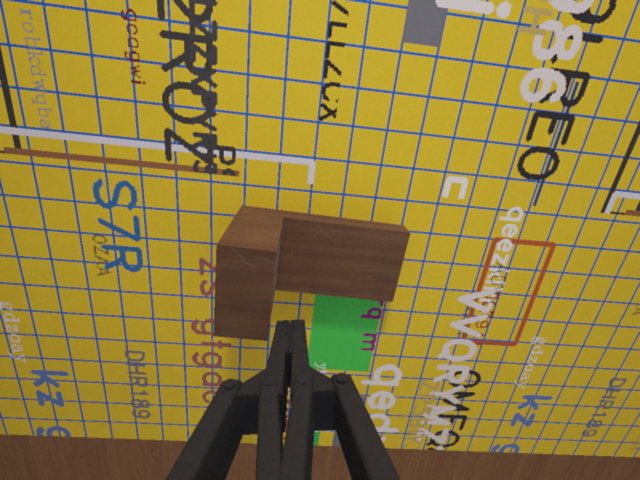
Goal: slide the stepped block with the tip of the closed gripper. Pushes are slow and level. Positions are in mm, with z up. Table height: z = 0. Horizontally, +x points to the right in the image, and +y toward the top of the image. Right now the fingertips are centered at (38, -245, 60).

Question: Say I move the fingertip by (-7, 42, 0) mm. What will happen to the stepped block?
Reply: It slides along with almost no turn.
